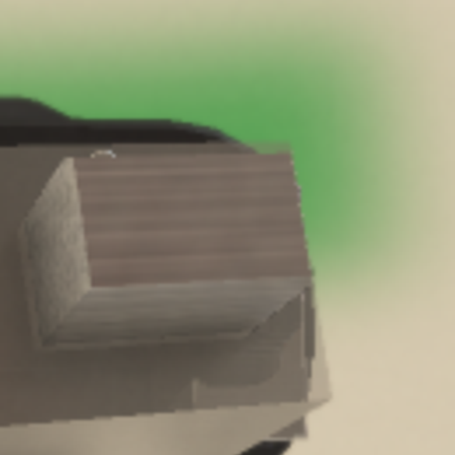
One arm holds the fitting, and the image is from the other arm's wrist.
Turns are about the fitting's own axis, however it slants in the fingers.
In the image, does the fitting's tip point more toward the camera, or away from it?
toward
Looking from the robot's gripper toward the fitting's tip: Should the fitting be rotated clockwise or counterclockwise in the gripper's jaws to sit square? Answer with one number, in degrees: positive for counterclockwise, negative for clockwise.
2
